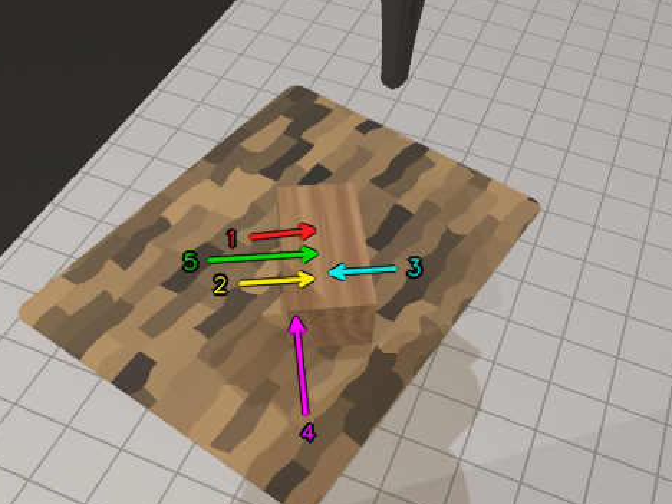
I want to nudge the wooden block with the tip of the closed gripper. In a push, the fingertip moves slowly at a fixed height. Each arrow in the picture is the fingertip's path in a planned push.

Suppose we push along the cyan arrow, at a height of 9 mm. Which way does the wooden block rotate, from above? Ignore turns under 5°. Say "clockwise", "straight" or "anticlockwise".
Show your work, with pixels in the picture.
The push goes from [394, 268] to [331, 272].
In the picture, it goes mostly left.
The center of mass is at [323, 263]. Projected to the push's height, it's at [322, 273].
The push's line passes through the center of mass.
Pushing left, through the center of mass, slides it with almost no turn.
Answer: straight
